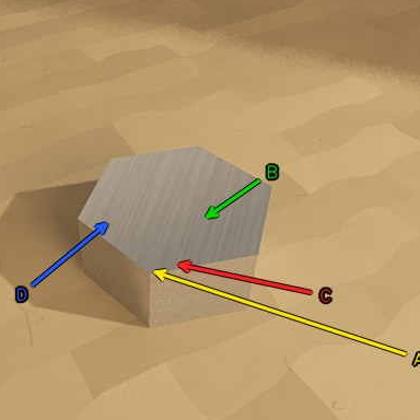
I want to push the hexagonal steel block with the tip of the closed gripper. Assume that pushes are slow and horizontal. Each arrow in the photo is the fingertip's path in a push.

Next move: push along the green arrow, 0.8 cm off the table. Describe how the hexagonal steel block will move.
It slides along with almost no turn.
